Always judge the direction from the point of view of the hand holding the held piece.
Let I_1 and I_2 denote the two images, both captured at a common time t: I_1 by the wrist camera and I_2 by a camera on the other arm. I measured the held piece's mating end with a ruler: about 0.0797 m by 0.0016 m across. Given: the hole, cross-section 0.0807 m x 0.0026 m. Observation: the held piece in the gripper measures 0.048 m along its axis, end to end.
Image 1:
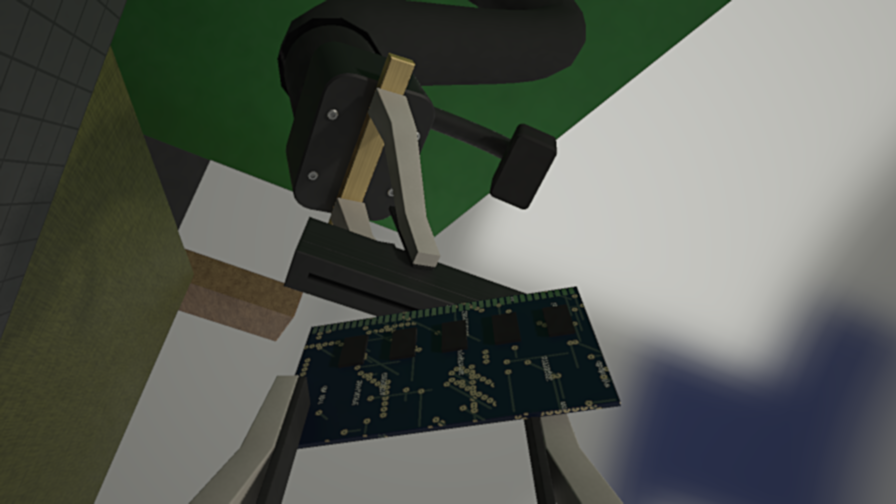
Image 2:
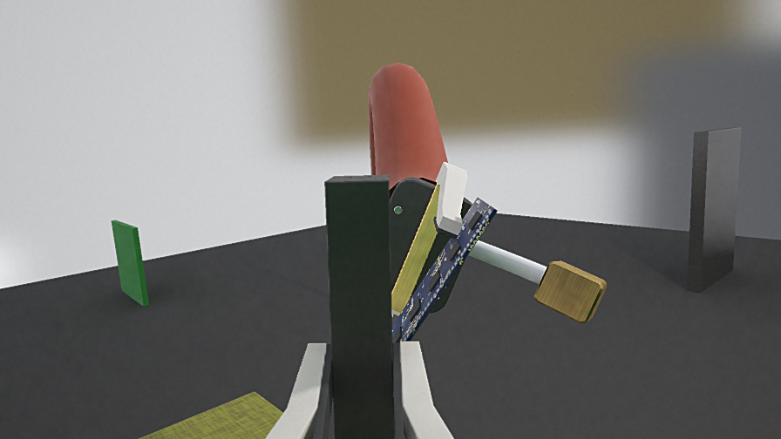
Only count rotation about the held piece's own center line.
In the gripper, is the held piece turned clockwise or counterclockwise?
Counterclockwise
